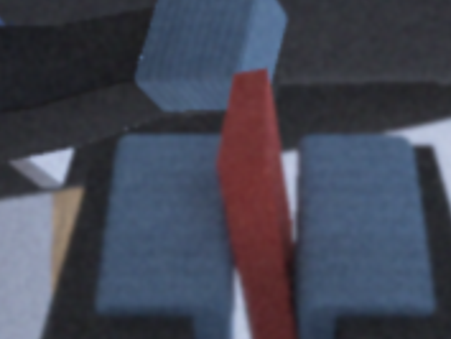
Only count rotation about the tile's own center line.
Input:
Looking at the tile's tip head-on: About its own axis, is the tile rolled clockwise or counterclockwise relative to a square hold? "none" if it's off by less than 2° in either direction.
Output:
clockwise

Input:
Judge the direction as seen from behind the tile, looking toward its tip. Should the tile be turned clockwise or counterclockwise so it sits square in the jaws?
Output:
clockwise

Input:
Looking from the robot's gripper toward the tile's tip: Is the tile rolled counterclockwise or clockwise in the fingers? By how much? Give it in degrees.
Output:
9.6° counterclockwise
